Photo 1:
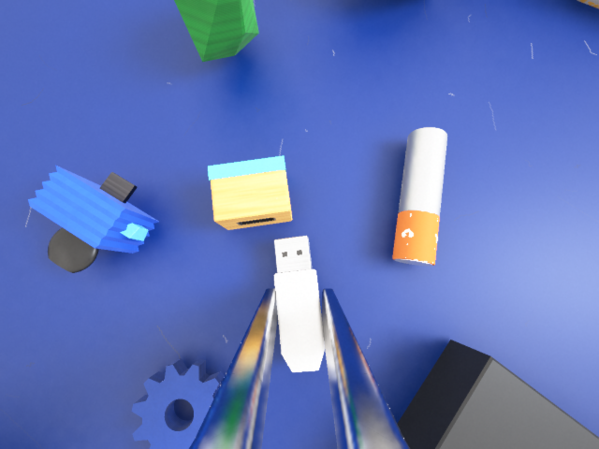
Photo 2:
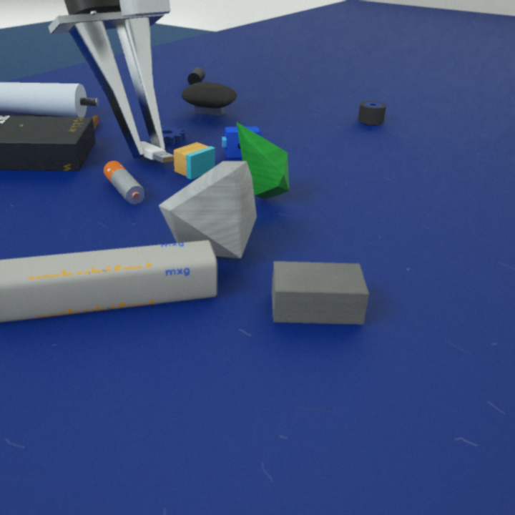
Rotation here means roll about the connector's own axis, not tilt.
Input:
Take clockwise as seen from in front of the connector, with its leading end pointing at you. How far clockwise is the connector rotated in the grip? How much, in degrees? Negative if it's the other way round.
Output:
+9

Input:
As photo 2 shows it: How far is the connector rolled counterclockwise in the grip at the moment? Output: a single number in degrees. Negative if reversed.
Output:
-9

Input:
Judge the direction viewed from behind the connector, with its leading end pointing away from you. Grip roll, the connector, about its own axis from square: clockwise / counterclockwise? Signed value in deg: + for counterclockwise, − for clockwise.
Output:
+9

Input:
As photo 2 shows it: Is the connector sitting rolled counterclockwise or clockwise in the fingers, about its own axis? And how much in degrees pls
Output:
clockwise, 9°
